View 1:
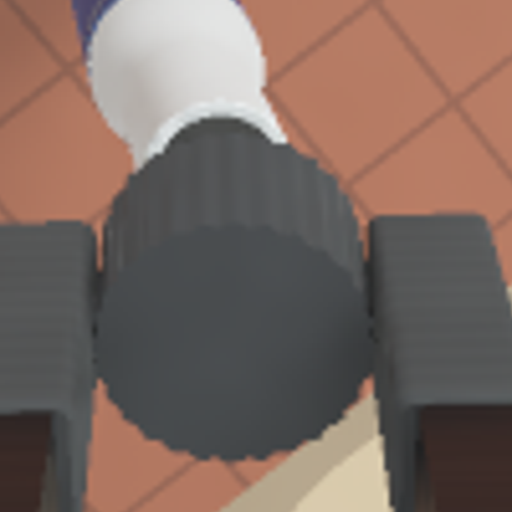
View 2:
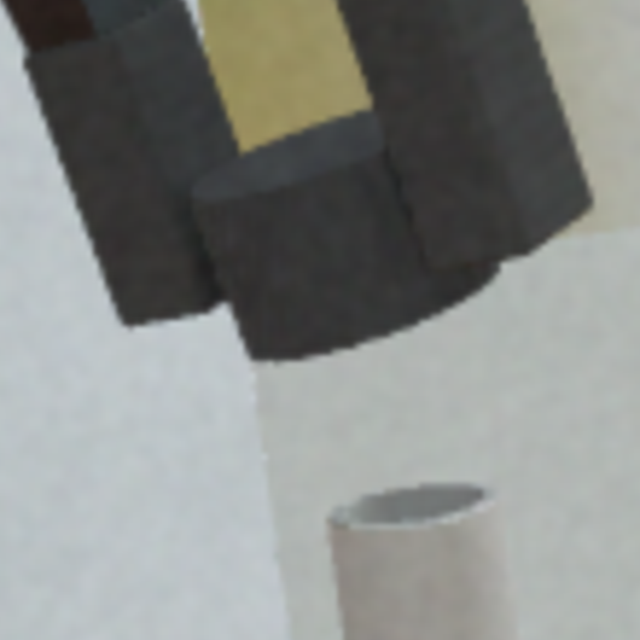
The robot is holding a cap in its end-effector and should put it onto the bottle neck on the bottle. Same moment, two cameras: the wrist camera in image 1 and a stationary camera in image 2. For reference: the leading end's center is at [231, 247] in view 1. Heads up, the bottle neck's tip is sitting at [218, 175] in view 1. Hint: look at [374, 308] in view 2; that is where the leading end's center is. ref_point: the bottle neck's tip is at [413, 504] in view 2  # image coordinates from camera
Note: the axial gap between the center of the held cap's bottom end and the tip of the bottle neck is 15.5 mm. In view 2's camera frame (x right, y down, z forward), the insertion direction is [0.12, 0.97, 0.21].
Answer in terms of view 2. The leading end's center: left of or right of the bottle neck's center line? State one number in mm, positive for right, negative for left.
-1.0

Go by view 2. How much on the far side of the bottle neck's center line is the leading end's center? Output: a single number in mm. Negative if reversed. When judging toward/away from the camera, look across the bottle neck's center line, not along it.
0.6

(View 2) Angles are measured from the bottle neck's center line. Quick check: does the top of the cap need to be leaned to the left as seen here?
No.

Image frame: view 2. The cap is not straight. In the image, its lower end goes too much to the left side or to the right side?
right

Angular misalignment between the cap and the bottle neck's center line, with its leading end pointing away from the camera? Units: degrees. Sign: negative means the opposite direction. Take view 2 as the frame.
2
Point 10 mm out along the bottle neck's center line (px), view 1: [235, 219]
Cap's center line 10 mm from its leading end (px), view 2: [330, 188]
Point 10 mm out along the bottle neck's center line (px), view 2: [396, 378]
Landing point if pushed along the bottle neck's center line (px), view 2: [401, 503]
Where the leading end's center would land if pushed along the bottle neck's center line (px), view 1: [205, 176]

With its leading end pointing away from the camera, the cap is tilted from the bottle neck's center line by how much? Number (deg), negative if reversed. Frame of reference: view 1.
-6

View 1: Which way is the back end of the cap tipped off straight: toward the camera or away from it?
The back end is tipped away from the camera.
